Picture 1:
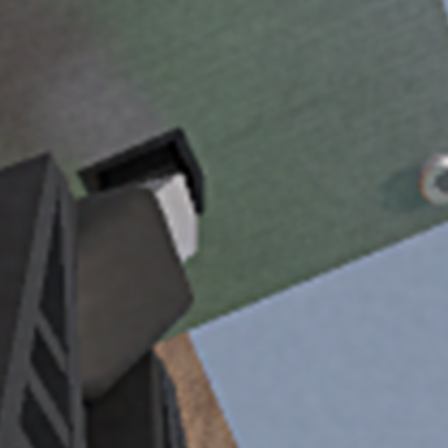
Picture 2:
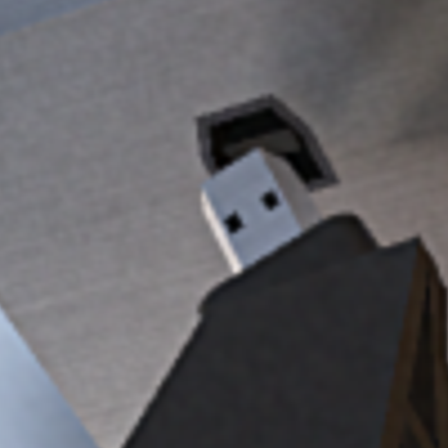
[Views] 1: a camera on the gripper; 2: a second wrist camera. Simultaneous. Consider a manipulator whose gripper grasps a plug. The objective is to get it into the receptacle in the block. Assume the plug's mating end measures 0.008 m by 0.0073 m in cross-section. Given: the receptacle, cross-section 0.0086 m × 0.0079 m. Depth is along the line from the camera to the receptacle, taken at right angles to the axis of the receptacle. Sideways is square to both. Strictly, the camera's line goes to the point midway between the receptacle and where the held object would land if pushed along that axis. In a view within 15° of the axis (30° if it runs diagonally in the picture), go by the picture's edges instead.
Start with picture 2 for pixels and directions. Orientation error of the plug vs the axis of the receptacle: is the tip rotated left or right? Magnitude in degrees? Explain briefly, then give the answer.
Tip at (247, 188)
10 mm back along its center line: (290, 271)
If it were straight, that would be at (221, 259)
The difference has a component of 69.5 px right
At about 12.64 px/mm, that's 69.5 / 12.64 = 5.5 mm
Its back end leans asin(5.5 / 10) = 33° that way, so its tip points left
Answer: Left, 33°
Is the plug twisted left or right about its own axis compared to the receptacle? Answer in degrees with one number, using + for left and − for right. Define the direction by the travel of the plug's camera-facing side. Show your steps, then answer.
Across its tip, its midline runs from (206, 213) to (287, 163)
Matched to the receptacle, that would run from (206, 213) to (287, 163)
So it's rolled about 0°
Answer: 0
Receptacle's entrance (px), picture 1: (148, 189)
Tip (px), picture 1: (157, 219)
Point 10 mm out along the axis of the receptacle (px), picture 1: (164, 246)
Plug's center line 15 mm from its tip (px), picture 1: (89, 273)
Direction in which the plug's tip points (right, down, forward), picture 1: [0.37, -0.38, 0.85]
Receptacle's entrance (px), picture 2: (260, 153)
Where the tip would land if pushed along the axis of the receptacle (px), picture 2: (260, 153)
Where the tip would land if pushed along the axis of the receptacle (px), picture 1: (148, 189)
